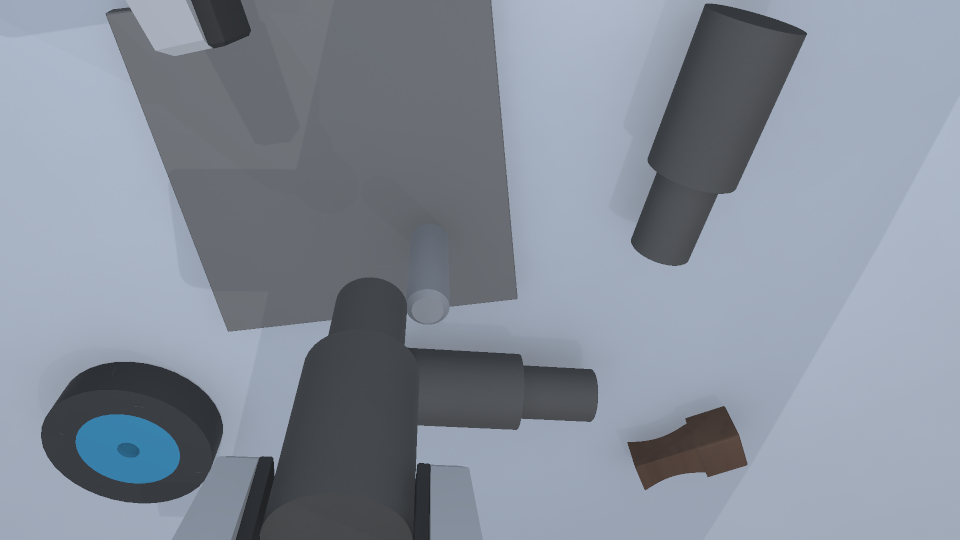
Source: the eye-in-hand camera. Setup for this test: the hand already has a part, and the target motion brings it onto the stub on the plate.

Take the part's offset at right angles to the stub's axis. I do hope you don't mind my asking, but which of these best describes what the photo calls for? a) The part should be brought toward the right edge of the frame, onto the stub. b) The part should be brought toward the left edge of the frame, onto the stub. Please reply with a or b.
a

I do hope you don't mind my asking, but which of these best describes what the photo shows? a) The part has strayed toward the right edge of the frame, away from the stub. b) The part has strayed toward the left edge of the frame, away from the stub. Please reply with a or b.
b

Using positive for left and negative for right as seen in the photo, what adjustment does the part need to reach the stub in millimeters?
-12 mm
